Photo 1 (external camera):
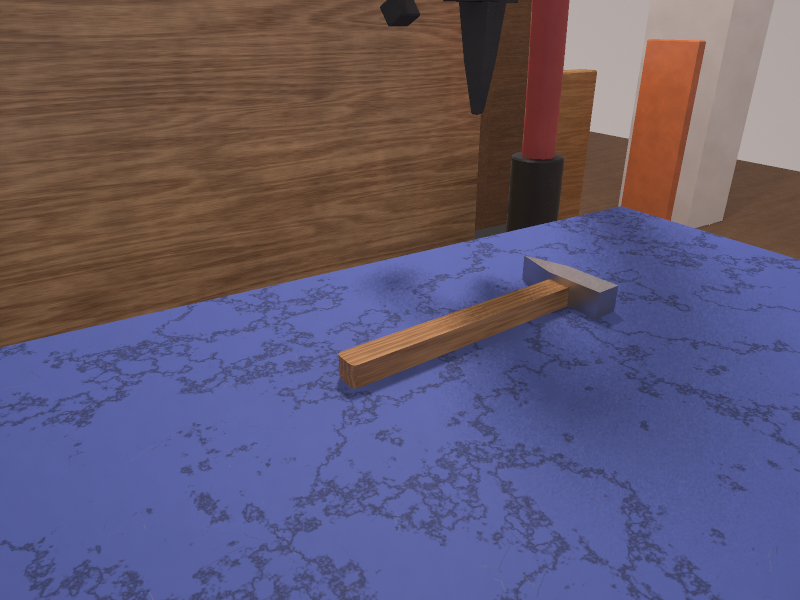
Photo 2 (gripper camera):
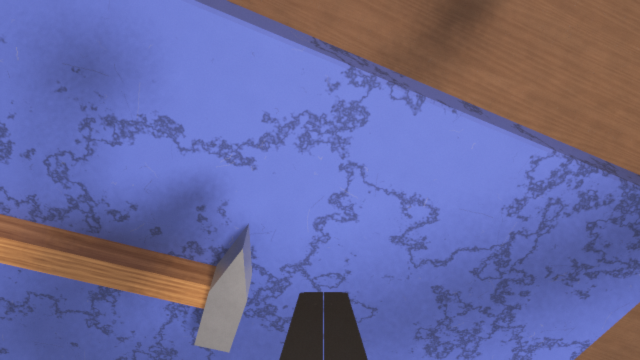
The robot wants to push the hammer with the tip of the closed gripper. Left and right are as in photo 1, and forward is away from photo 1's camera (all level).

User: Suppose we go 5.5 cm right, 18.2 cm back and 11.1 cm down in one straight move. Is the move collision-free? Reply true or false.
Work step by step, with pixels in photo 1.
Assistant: Path of the gripper's tip: (477, 114) to (561, 282)
Height above the table: 14.8 cm to 3.6 cm
Nothing is in the way.
Answer: true
